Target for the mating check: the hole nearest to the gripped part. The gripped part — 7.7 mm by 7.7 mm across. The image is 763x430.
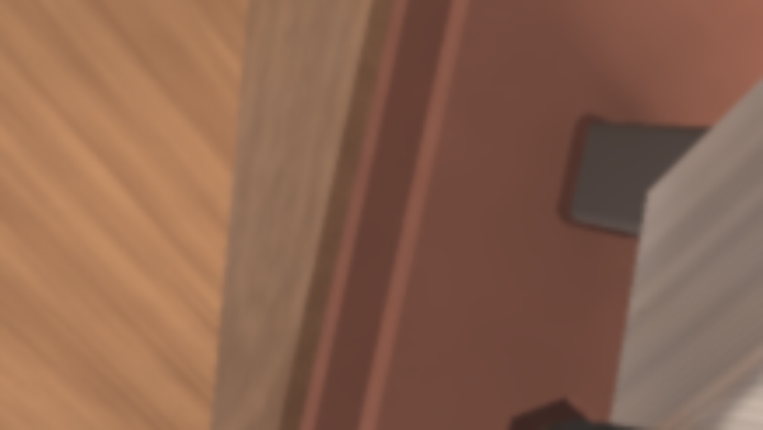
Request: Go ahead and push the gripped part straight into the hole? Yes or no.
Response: Yes. It's lined up and straight, so guide it straight in.
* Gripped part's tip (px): (627, 179)
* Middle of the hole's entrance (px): (618, 178)
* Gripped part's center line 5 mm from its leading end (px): (650, 182)
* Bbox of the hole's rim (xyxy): [553, 110, 681, 244]
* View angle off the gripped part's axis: 20.2°
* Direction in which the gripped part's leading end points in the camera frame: [-0.41, -0.07, 0.91]
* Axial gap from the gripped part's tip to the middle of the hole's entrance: 2.2 mm
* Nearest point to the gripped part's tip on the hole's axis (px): (628, 179)
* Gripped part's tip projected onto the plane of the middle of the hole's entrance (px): (617, 178)
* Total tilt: 0.1°
